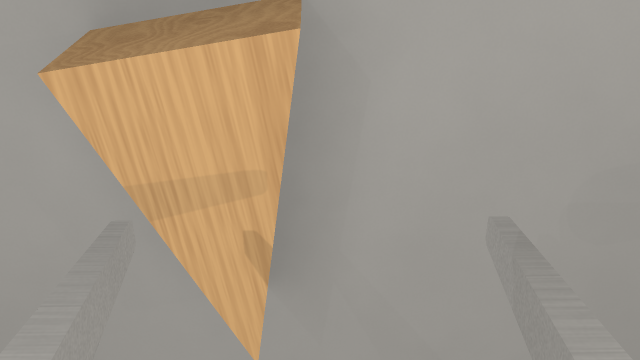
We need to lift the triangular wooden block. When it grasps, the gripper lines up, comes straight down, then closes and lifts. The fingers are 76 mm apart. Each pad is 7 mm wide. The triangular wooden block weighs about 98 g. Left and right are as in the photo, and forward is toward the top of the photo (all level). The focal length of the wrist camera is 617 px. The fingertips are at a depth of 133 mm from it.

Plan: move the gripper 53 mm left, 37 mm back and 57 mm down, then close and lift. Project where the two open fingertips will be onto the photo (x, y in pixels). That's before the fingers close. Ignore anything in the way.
(30, 232) and (266, 230)

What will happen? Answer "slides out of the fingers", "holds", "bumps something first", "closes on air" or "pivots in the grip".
bumps something first
